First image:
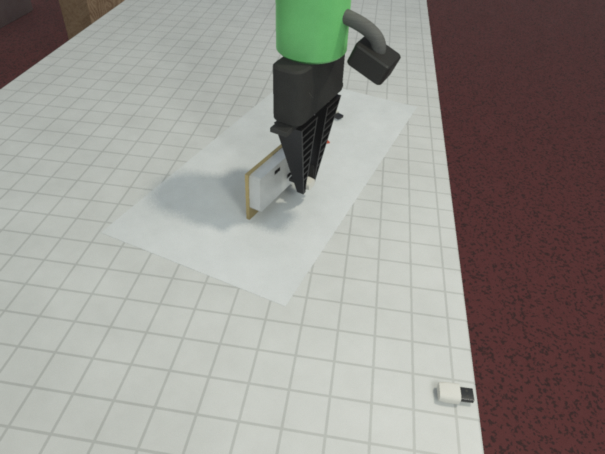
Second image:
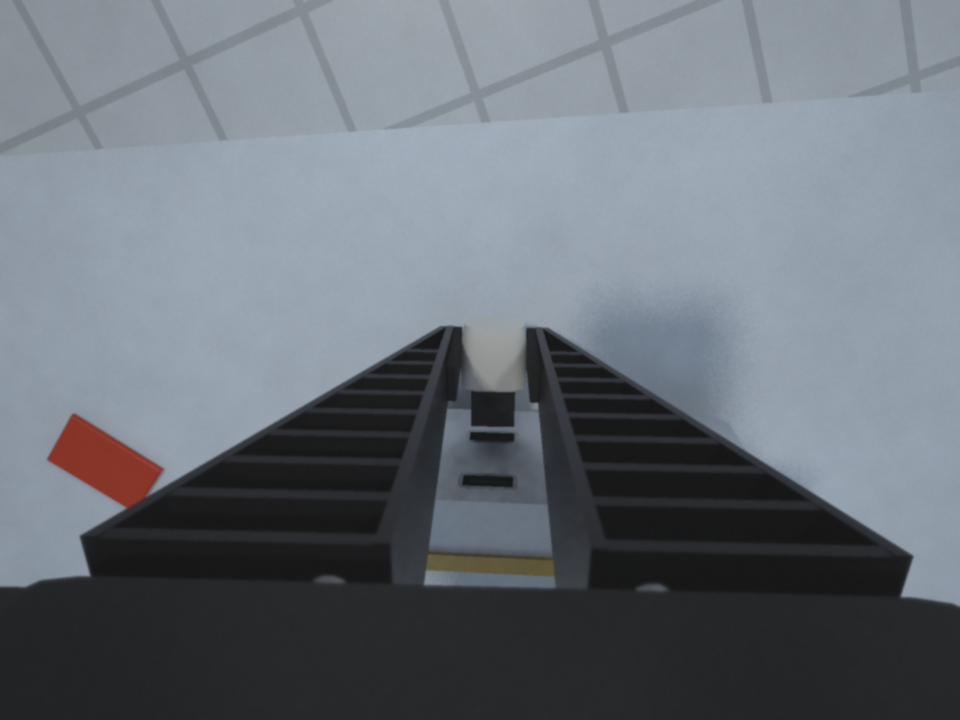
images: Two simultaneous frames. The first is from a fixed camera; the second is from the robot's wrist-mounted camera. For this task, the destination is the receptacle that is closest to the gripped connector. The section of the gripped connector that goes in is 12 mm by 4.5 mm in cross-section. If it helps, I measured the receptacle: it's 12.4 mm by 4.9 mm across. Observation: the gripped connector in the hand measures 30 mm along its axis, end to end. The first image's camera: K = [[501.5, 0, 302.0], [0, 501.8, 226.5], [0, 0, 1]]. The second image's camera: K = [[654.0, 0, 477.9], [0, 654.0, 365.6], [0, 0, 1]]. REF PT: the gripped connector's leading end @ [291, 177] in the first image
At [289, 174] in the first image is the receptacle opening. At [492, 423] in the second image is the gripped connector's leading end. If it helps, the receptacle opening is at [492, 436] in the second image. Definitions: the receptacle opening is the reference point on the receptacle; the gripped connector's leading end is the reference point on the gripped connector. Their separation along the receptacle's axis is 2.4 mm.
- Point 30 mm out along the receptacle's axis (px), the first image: [310, 182]
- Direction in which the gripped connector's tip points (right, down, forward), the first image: [-0.87, -0.35, 0.35]
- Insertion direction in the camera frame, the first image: [-0.87, -0.35, 0.35]
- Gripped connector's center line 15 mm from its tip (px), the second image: [493, 374]
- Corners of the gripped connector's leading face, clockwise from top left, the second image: [471, 419], [513, 420], [514, 427], [470, 426]
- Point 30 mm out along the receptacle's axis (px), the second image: [493, 334]
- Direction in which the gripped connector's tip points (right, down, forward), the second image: [-0.01, 0.92, 0.38]
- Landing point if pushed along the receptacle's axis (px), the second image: [492, 431]
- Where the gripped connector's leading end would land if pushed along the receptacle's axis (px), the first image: [289, 176]

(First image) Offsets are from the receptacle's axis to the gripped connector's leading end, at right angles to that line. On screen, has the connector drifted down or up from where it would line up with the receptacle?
Down

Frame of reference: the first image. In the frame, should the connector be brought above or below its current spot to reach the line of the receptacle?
Above

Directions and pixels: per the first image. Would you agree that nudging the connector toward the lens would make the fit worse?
No

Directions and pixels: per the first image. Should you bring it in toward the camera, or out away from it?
In toward the camera

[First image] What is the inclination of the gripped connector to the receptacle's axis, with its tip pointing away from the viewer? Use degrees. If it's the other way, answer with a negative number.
0.0

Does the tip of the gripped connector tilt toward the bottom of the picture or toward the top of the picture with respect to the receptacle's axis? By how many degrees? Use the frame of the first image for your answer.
0.0°
